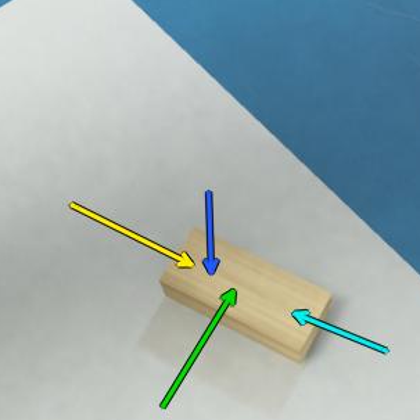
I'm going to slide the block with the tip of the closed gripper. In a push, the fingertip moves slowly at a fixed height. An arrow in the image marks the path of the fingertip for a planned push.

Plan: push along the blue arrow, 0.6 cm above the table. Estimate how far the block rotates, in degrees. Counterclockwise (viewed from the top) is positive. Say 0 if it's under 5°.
28
